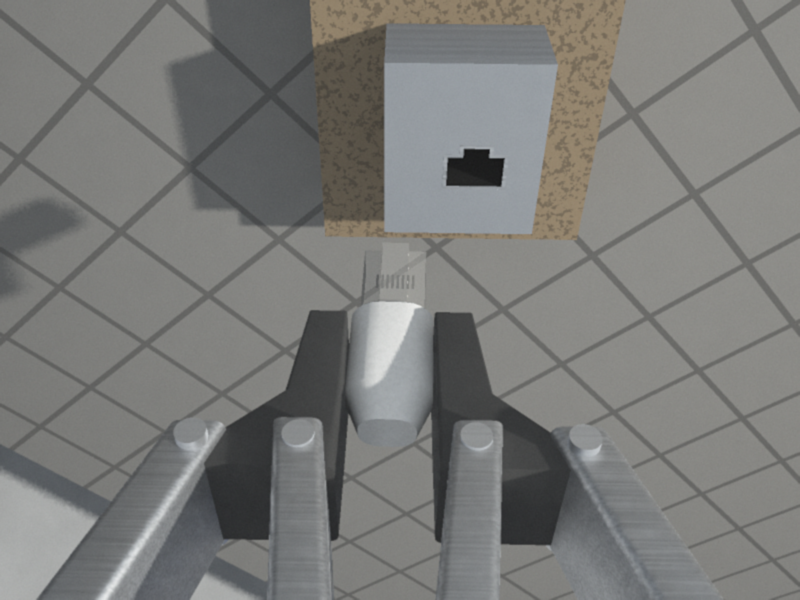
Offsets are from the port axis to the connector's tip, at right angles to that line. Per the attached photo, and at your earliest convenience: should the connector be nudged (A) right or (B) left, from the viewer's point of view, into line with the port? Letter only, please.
A

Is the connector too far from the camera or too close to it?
Too far from the camera, by 2.2 mm.

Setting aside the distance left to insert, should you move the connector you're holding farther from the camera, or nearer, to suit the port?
Nearer

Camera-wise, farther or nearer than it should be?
Farther

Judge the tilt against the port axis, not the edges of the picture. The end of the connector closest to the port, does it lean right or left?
It leans right.

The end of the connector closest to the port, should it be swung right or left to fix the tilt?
It should be swung left.

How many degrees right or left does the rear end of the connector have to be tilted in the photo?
2° right.

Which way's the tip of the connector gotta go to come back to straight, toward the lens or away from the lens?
Away

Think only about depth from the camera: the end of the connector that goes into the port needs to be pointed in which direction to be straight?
Away from the camera
